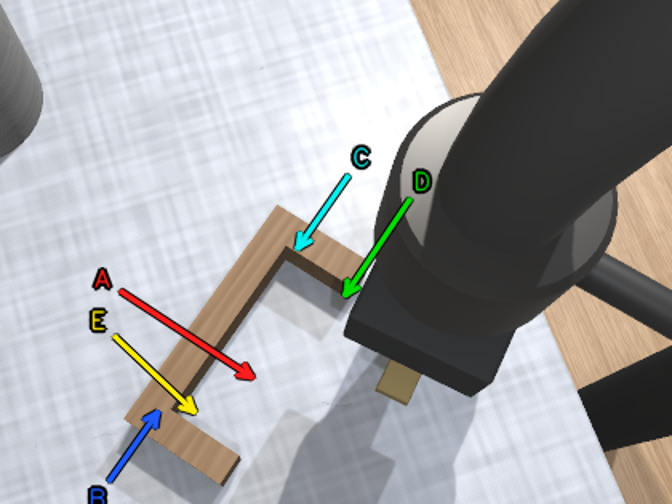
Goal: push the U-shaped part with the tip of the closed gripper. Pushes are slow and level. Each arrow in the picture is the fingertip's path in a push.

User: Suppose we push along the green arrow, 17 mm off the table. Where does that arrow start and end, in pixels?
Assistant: From [409, 199] to [345, 294]

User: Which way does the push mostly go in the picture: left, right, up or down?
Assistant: down

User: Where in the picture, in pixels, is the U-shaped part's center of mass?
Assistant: [235, 333]

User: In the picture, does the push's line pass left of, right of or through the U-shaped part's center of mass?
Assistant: Right of it

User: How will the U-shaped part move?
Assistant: It slides, and turns clockwise by about 10° (seen from above).
